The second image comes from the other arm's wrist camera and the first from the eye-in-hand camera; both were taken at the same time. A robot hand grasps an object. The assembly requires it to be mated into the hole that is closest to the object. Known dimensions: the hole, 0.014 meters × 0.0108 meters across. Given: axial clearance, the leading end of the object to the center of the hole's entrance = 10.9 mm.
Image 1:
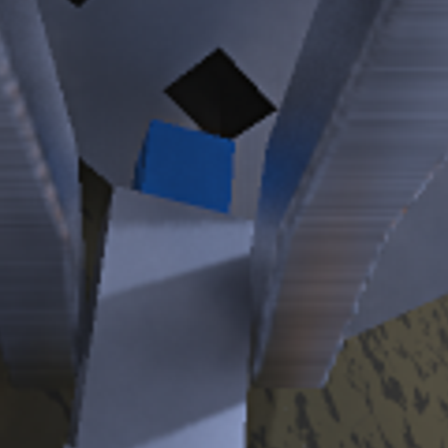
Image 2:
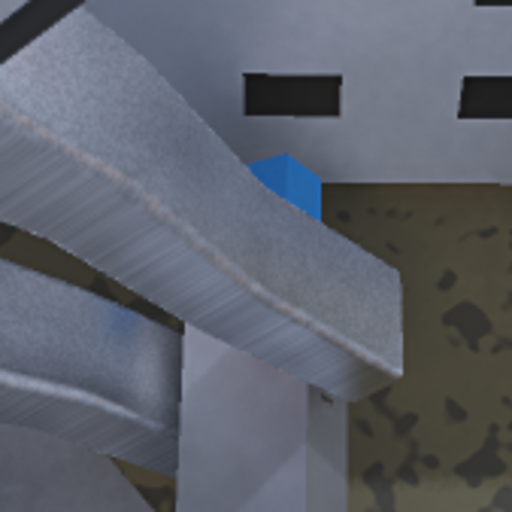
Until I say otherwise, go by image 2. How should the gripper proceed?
Tilt the object's back end 4.4° to the near side, pivoting on its tip. Turn it 32.6° clockwise, as seen from its back end. Shift the object 3.2 mm right and 4.0 mm to the near side. Then push it straight in.
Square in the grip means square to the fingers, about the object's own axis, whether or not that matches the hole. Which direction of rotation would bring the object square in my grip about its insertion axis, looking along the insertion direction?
Counterclockwise
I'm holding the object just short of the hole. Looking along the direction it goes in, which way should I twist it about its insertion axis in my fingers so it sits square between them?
Counterclockwise
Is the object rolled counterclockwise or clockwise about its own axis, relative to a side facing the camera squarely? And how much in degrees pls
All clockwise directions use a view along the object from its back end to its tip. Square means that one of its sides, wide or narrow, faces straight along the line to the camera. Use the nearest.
counterclockwise, 33.8°
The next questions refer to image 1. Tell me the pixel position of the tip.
(184, 152)
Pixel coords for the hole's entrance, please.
(220, 100)
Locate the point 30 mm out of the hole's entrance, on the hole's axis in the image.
(220, 252)
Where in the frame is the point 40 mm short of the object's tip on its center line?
(159, 389)
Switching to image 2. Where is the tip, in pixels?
(268, 175)
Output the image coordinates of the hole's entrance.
(292, 95)
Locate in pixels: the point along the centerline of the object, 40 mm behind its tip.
(262, 449)
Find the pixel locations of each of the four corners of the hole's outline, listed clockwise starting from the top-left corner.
(243, 73), (342, 74), (340, 117), (244, 116)
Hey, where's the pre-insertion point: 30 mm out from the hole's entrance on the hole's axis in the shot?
(289, 281)
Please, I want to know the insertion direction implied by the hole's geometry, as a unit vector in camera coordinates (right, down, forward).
[-0.03, -0.82, 0.57]
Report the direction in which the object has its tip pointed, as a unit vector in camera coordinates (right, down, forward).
[-0.03, -0.86, 0.50]
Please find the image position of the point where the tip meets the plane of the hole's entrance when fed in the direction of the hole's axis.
(269, 110)
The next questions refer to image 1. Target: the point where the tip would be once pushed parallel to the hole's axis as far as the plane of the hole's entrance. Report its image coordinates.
(185, 101)
